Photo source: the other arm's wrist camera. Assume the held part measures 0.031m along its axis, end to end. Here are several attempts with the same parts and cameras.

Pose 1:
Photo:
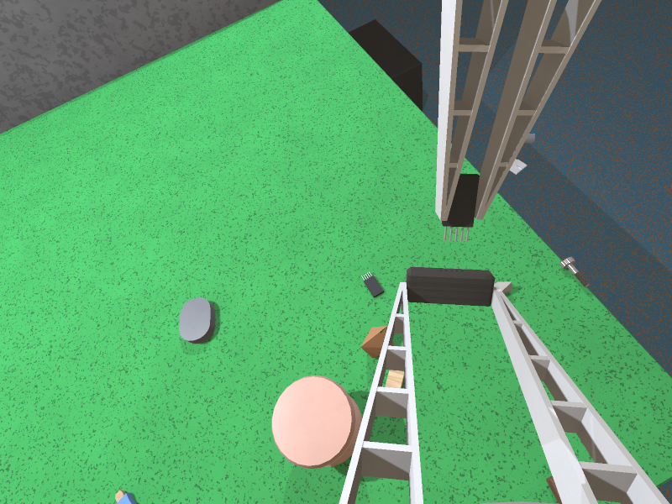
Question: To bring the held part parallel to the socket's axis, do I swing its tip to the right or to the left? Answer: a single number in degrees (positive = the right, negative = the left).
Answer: 0
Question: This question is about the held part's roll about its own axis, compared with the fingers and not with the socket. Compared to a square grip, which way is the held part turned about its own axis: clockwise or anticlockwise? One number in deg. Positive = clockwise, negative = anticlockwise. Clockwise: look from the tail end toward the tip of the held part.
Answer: 13
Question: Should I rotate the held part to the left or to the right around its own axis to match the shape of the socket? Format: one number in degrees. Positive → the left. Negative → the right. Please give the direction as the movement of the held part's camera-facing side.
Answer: 0
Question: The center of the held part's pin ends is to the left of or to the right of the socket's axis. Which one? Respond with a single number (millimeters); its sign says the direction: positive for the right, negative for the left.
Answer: 0
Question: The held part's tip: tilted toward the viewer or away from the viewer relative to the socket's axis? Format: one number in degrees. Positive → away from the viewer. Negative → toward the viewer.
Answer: 0
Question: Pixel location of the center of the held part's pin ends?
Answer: (455, 240)

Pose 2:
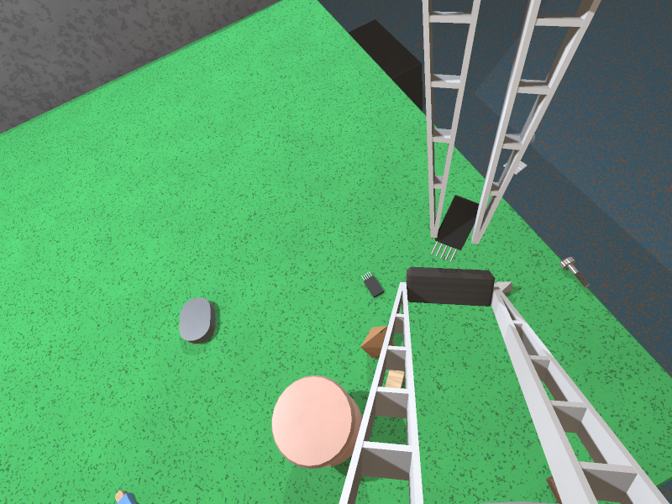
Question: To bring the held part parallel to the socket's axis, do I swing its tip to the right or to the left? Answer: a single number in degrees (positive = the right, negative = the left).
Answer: 19
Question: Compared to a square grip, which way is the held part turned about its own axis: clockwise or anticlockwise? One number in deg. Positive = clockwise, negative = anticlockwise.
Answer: -8
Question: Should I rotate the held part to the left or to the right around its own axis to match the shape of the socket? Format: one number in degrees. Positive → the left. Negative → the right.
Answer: -1
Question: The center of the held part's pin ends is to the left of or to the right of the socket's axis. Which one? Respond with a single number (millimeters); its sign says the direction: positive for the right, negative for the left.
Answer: -6
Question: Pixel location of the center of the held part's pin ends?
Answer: (441, 257)

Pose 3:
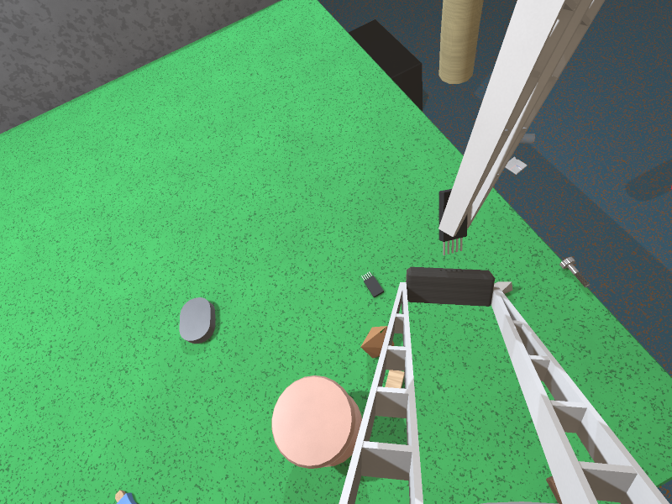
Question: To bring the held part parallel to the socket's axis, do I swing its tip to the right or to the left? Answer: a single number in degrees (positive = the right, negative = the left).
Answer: -5
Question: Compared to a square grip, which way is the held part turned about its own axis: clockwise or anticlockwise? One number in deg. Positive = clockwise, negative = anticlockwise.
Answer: 29
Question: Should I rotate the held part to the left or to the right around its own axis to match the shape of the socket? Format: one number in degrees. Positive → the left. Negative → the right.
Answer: 29
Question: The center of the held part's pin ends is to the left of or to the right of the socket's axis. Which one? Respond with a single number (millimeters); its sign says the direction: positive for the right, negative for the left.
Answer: -1
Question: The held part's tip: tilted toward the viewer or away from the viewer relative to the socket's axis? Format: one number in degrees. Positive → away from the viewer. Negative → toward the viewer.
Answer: 2
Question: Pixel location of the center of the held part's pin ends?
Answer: (452, 252)
